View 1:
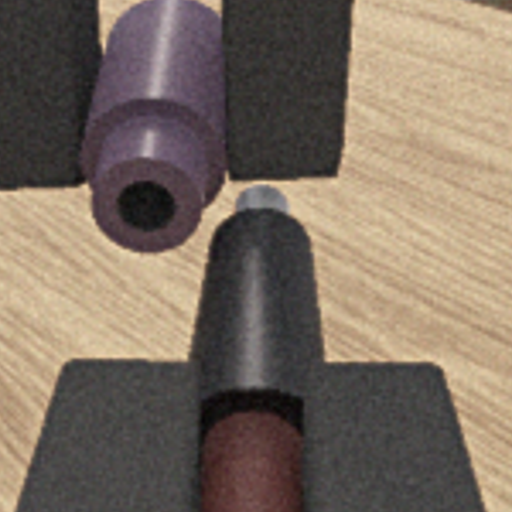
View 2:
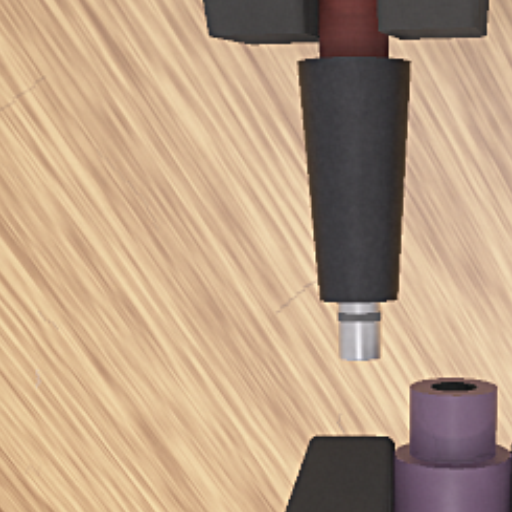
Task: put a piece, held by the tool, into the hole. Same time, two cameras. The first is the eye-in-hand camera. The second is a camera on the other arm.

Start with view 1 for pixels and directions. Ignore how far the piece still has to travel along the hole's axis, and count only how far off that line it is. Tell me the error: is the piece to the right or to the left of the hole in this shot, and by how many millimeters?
To the right, 8 millimeters

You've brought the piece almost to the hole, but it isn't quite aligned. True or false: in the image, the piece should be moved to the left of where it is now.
True

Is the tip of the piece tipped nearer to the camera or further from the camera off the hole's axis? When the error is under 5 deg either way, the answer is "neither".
neither

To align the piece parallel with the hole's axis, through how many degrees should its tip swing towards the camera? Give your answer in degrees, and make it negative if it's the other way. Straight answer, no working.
-3

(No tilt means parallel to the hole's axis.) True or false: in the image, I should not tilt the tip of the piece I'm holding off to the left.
True

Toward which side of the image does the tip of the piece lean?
Left

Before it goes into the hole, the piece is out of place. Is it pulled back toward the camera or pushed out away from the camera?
Pulled back

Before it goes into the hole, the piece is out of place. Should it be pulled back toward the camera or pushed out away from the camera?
Pushed out
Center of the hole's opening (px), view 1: (146, 206)
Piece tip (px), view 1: (262, 206)
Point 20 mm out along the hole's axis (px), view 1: (119, 363)
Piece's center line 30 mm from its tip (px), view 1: (253, 486)
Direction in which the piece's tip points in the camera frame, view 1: [0.03, -0.56, 0.83]
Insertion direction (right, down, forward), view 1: [0.06, -0.51, 0.86]
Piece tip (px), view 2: (360, 358)
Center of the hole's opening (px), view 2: (453, 386)
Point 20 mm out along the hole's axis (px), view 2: (456, 172)
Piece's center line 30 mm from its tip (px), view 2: (353, 25)
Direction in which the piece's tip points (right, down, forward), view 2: [0.01, 0.99, 0.15]
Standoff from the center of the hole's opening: 3 mm
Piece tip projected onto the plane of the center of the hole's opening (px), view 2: (360, 388)
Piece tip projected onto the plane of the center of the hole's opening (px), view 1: (263, 185)

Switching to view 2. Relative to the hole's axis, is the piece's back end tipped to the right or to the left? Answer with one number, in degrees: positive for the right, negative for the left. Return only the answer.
-1

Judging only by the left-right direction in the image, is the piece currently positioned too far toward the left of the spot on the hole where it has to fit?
Yes

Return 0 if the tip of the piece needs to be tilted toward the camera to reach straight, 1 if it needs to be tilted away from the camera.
1
